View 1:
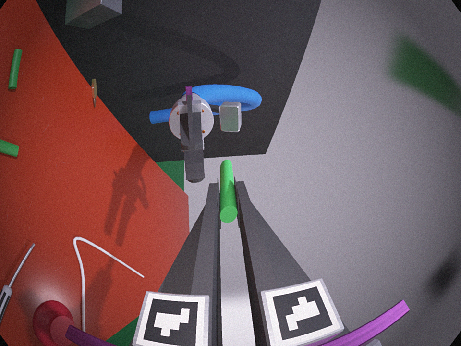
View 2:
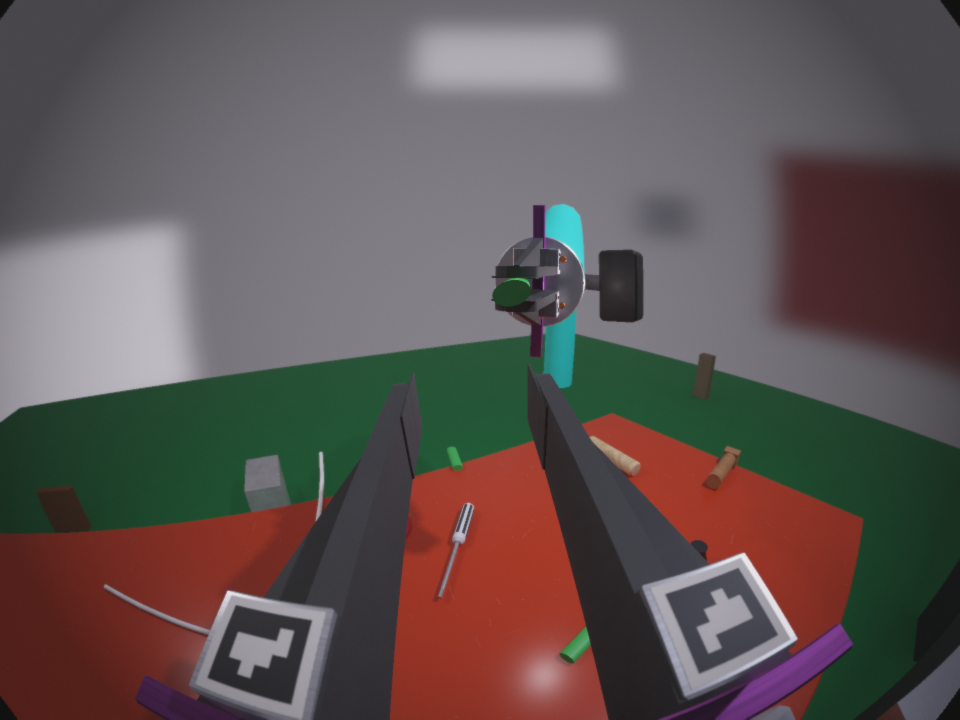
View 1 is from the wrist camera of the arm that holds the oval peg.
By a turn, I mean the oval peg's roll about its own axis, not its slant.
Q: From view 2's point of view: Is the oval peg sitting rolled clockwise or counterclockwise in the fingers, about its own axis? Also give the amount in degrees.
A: 15 degrees counterclockwise

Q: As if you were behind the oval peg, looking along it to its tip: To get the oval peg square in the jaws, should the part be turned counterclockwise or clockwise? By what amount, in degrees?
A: 15 degrees counterclockwise
